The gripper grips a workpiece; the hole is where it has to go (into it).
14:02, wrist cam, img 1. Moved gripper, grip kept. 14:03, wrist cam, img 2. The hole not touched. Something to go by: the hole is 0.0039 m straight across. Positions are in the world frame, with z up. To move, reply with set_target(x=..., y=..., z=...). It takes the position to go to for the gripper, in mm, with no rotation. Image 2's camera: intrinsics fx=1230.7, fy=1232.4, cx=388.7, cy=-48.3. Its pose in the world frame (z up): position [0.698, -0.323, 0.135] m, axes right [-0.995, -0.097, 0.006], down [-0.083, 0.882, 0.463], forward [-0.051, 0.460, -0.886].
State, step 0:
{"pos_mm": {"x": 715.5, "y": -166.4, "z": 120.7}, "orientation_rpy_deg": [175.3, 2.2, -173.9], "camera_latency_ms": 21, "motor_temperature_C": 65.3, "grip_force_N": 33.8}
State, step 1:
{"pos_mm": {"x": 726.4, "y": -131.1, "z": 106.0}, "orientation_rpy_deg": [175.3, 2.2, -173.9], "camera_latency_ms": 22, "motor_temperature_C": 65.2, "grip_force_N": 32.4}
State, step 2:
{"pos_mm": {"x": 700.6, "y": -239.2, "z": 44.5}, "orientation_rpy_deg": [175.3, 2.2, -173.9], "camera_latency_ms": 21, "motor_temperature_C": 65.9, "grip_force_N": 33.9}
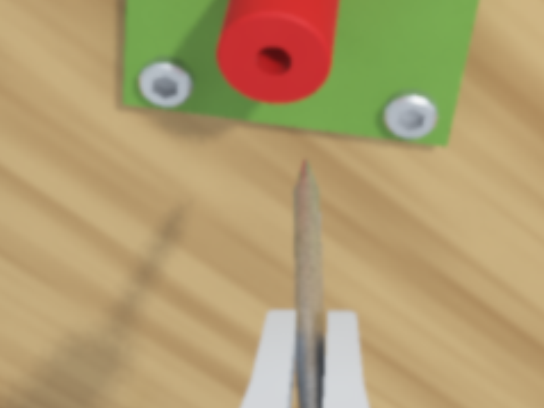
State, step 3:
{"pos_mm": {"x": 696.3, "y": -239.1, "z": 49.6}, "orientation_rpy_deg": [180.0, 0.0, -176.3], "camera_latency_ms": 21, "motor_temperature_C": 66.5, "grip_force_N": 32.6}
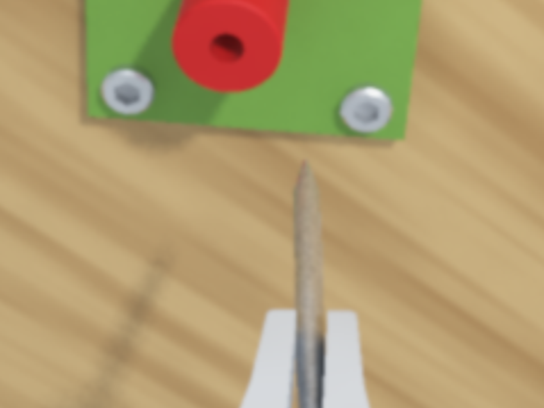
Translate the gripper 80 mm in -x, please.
set_target(x=616.3, y=-239.1, z=49.6)
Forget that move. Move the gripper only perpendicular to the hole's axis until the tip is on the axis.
set_target(x=706.1, y=-244.0, z=49.6)
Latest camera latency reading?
21 ms
